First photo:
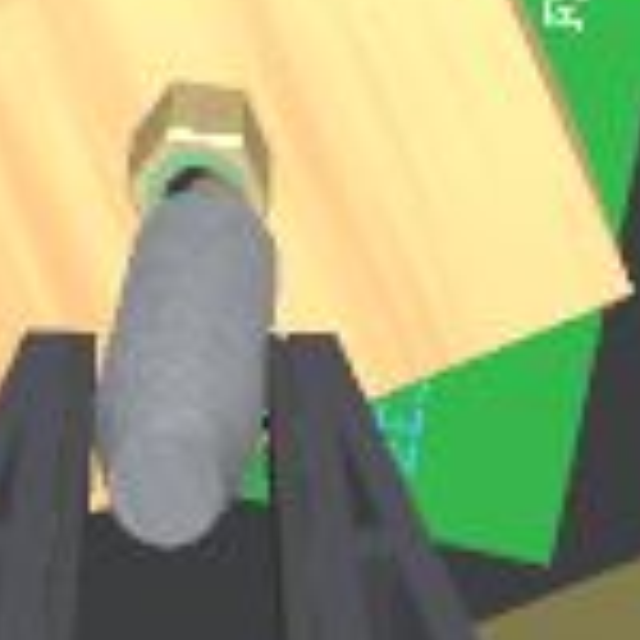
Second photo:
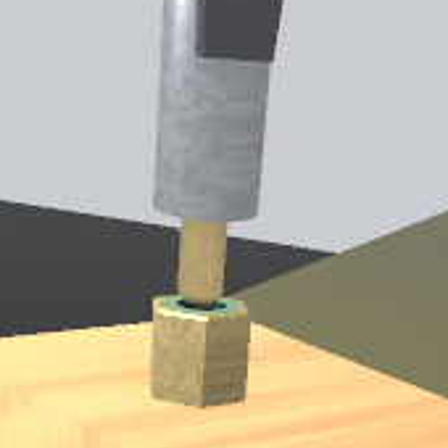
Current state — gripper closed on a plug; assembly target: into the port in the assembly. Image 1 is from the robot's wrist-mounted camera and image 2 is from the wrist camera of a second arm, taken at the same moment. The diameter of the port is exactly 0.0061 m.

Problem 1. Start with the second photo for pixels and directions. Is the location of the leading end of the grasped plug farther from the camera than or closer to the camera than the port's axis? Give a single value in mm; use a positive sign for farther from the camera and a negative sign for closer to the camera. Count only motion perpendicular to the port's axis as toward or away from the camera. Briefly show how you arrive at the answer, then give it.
The second photo: leading end at (199, 299), port at (201, 304)
The first photo: leading end at (216, 201), port at (197, 199)
Let g be the gap along the axis, d the offset away from the second photo's camera, and s the offset to the right in the second photo
s ≈ -0.3 mm
In the second photo it looks 0.6 mm out along the axis: 0.97 g + 0.23 d = 0.6
In the first photo it looks 1.6 mm across the axis (right is positive): 0.99 d - 0.15 s = 1.6
Solving: g = 0.2 mm, d = 1.6 mm
Answer: 1.6
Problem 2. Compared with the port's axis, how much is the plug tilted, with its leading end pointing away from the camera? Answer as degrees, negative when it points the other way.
4
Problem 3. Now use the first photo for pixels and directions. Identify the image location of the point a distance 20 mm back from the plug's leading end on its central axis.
(194, 321)
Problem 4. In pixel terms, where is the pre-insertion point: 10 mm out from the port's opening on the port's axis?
(194, 256)
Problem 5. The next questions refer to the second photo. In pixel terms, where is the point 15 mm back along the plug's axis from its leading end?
(207, 175)
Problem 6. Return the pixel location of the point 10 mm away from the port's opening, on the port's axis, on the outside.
(206, 221)
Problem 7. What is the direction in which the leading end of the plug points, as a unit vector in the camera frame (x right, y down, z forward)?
[-0.08, 0.89, 0.44]
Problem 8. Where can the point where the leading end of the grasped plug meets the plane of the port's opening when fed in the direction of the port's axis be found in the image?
(199, 301)
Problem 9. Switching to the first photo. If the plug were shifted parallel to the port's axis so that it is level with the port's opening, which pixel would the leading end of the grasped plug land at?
(216, 200)
